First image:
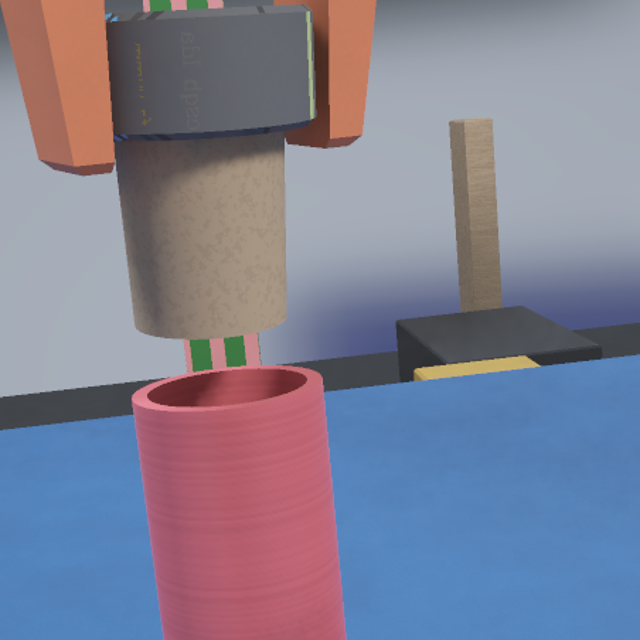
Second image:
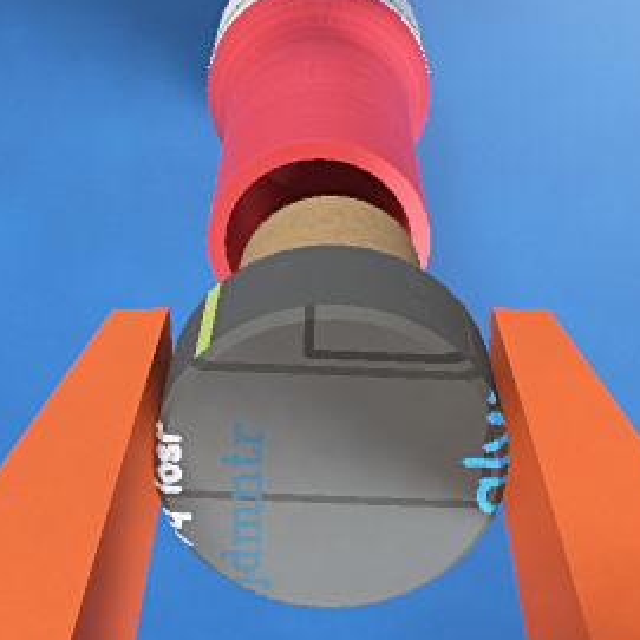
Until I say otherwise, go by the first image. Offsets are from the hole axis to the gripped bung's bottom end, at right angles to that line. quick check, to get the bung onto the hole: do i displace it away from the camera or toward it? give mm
away from the camera, 0.8 mm
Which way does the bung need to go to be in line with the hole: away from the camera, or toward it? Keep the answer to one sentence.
It needs to go away from the camera.
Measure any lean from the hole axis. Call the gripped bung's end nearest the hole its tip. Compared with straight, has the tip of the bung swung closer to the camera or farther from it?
farther
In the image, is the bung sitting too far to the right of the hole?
No
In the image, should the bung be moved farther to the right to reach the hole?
Yes
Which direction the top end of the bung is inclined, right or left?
It is inclined to the right.
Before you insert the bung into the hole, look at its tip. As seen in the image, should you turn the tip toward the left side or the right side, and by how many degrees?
The right side, 3 degrees
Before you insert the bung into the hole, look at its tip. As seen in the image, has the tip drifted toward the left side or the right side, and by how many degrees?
The left side, 3 degrees
